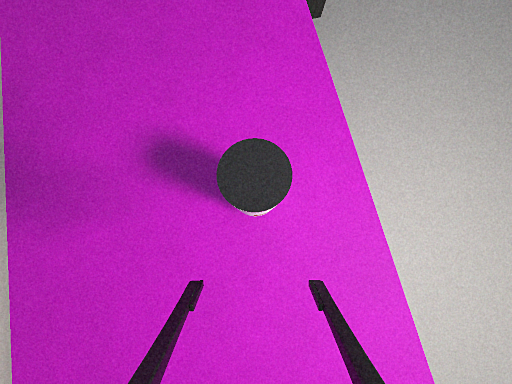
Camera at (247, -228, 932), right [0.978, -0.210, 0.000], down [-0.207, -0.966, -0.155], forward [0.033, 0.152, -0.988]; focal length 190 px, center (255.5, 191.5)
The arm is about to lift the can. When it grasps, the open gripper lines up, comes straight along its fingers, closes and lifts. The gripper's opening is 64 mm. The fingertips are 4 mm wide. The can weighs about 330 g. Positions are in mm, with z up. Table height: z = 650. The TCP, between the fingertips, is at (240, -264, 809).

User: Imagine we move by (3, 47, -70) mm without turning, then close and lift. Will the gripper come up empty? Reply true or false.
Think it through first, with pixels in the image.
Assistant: Open fingertips: (218, 212) and (281, 211)
Their height above the table: 89 mm
Way in: clear.
The fingers overlap it by 11 mm from their tips.
They meet a corner or a slope.
That's too steep for friction to hold.
Answer: true

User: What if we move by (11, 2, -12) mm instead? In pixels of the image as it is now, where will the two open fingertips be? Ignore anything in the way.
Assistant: (223, 269) and (318, 269)

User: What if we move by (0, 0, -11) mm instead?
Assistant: (208, 277) and (303, 277)

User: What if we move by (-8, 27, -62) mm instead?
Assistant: (208, 234) and (274, 234)
